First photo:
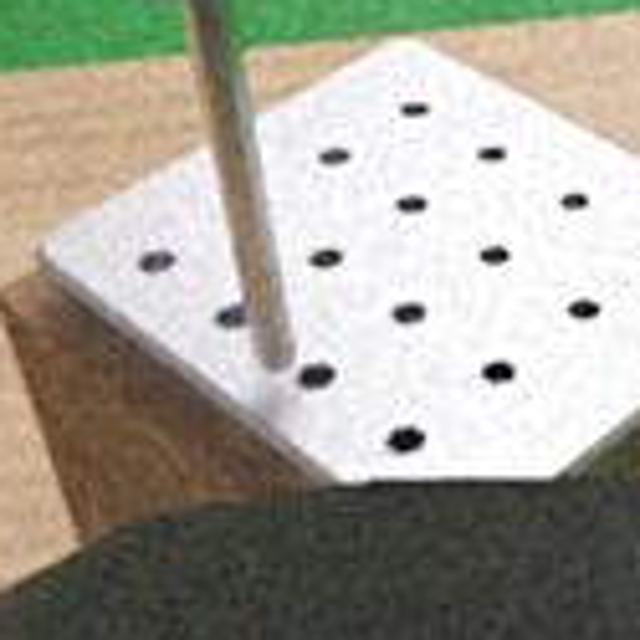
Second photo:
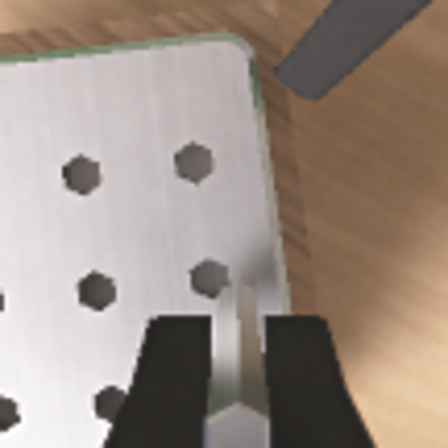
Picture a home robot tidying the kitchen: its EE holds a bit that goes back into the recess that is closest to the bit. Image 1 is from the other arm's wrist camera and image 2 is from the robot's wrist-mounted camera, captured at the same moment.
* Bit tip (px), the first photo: (277, 361)
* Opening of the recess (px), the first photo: (316, 376)
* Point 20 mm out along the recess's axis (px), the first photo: (285, 198)
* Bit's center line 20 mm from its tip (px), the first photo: (241, 180)
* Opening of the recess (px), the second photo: (209, 279)
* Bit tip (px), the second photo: (237, 298)
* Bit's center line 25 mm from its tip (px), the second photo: (237, 339)
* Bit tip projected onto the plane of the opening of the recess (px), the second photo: (237, 296)
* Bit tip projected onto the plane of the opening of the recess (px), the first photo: (280, 379)
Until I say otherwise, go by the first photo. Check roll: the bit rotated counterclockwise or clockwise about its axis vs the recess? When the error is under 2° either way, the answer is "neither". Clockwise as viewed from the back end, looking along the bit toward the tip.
Clockwise
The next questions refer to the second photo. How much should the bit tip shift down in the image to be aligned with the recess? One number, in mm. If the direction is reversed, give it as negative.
-1.7
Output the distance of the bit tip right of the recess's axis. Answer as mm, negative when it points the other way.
2.7
